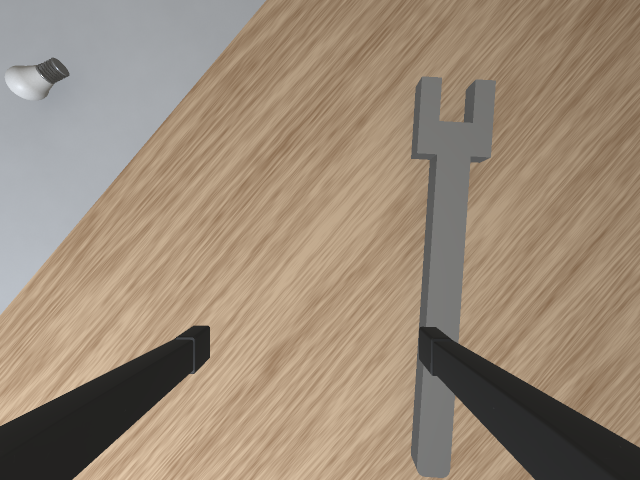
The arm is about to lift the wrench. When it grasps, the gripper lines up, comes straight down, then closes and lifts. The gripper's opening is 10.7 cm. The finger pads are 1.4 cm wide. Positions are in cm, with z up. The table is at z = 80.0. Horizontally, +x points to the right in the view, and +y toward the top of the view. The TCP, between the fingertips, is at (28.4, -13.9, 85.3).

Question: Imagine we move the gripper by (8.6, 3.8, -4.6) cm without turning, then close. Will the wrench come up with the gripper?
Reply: Yes.

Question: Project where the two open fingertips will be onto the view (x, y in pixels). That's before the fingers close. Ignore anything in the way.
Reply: (364, 262) and (525, 262)
